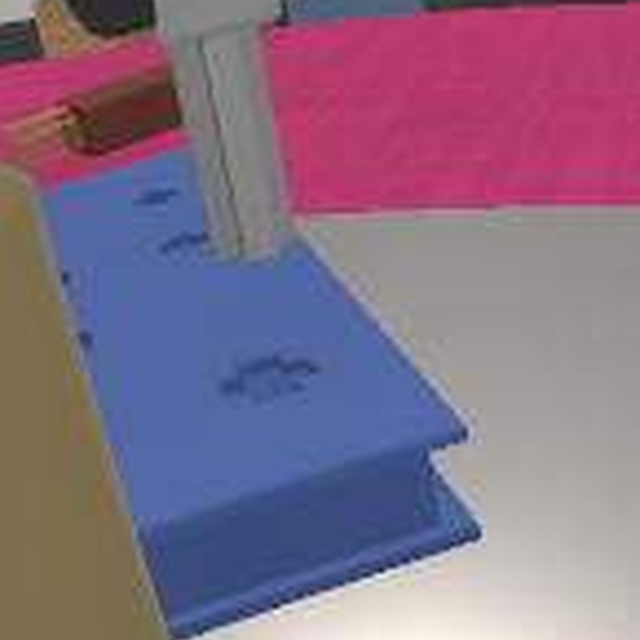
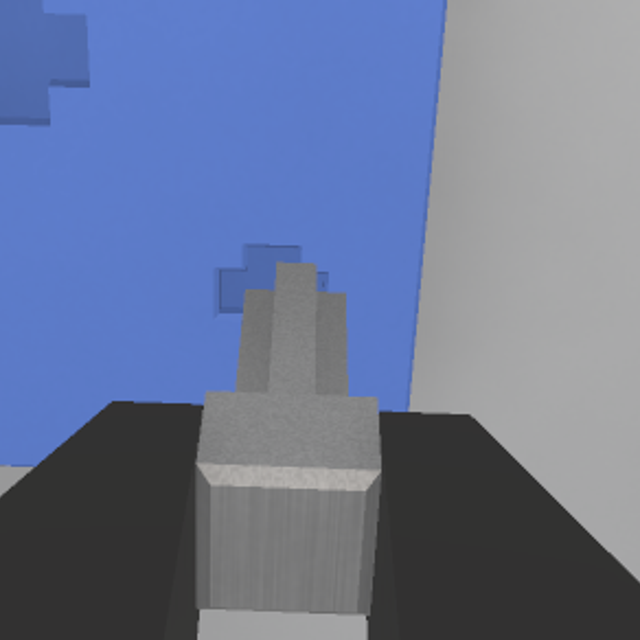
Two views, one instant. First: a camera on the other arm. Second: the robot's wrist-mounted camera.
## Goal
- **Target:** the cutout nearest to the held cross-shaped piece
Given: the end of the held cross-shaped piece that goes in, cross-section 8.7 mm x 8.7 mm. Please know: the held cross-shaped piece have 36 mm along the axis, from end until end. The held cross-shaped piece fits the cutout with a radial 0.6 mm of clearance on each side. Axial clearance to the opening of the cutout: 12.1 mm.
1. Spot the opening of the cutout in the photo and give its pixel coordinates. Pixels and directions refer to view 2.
(270, 296)

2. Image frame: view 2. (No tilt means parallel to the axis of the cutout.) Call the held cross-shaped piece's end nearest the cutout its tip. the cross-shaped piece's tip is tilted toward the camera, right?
no

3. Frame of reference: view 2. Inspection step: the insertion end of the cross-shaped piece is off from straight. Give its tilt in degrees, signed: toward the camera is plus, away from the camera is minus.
-2°

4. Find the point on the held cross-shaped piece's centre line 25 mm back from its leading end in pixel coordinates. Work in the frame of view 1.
(208, 23)

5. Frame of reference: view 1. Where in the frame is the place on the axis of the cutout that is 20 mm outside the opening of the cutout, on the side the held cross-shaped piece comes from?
(231, 202)

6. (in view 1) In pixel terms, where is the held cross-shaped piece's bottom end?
(254, 249)

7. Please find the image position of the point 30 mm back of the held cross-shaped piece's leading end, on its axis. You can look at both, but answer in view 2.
(287, 502)

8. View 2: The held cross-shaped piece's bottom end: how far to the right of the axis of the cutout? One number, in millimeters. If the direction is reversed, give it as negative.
2.3

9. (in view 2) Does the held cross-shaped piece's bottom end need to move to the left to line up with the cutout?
Yes

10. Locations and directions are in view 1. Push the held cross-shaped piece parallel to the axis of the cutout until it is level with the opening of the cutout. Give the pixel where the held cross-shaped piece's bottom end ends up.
(275, 349)

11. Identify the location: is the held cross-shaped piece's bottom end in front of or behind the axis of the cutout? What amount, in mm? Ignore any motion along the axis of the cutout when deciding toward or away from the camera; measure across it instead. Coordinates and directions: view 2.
In front, 5.8 mm

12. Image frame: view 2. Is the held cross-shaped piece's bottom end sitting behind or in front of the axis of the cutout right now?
In front

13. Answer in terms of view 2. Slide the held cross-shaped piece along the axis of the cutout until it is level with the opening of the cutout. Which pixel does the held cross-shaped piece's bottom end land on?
(297, 243)

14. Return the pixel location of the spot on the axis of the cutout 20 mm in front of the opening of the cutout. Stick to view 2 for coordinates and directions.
(262, 410)

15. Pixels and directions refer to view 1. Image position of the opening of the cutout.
(267, 376)

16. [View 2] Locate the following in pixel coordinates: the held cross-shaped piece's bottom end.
(295, 306)
